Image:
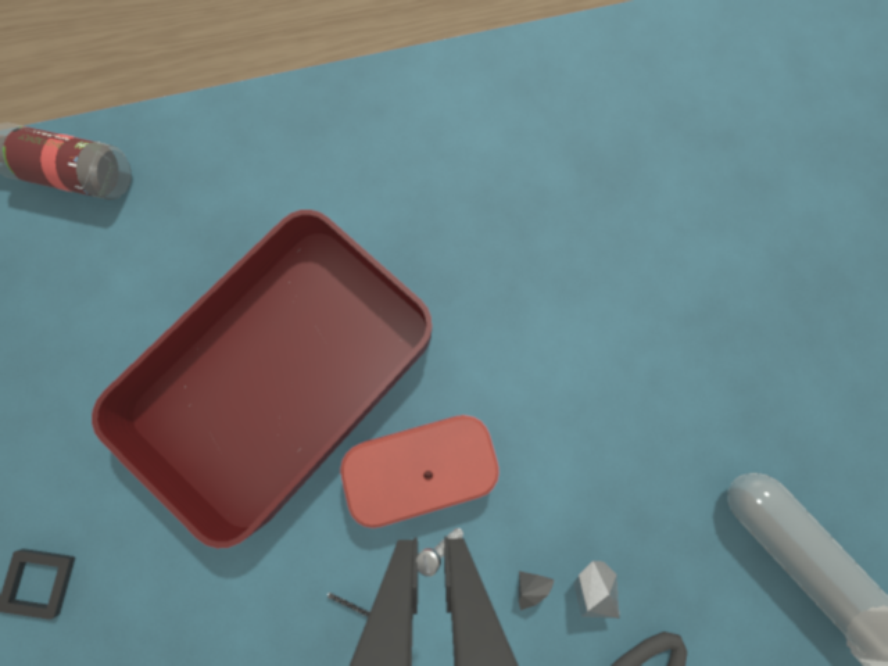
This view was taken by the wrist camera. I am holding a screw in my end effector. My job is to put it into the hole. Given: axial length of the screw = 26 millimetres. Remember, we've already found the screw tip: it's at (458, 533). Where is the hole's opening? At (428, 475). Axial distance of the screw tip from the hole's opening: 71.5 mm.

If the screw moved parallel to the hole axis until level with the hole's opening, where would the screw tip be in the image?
(447, 489)

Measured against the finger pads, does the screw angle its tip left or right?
Right

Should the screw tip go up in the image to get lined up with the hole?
Yes

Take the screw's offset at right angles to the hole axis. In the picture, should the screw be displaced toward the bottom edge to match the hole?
No

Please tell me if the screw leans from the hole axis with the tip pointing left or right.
Right

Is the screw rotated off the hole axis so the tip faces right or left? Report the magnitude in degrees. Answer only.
Right, 20.2°
